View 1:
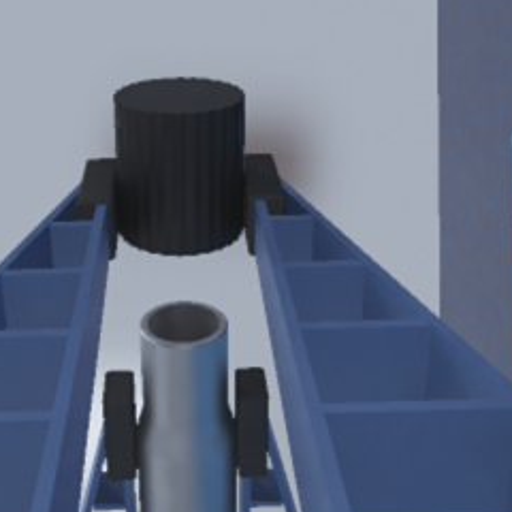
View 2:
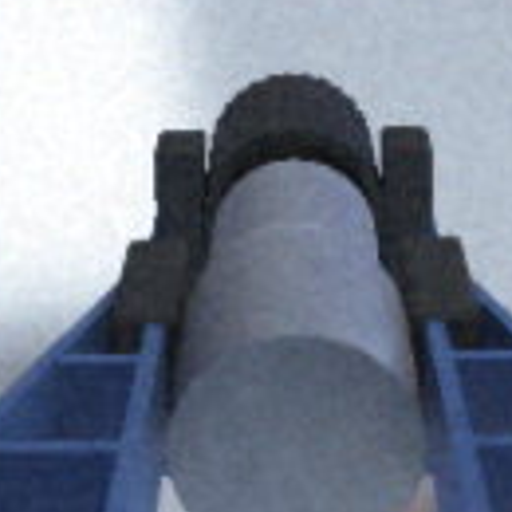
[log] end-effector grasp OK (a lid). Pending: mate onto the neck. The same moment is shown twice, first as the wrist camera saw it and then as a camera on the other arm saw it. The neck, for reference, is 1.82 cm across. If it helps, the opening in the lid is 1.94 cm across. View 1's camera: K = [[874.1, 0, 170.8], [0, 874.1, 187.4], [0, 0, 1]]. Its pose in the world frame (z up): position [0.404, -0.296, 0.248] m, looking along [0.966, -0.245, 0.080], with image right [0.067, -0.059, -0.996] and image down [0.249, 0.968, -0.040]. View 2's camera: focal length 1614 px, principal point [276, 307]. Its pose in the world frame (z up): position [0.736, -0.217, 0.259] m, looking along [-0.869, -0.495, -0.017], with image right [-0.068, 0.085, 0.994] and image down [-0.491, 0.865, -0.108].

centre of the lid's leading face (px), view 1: [180, 228]
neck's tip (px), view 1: [183, 322]
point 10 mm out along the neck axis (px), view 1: [182, 279]
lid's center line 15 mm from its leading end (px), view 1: [180, 152]
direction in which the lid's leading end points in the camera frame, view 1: [0.01, 0.93, 0.38]
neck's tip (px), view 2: [293, 236]
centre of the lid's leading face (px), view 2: [294, 215]
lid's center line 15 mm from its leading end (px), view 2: [292, 176]
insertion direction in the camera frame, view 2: [-0.01, 0.40, -0.92]
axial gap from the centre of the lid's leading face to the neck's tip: 24.0 mm
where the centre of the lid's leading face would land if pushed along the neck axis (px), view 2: [295, 287]
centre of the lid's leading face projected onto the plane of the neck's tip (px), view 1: [183, 339]
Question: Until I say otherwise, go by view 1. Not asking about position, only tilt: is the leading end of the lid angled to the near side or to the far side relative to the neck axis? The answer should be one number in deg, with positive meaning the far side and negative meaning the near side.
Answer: -1
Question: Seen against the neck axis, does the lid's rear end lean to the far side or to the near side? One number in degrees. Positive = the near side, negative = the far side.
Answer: -1
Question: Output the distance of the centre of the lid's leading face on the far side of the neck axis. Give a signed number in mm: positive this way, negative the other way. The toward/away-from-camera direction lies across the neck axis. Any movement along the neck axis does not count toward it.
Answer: -6.3
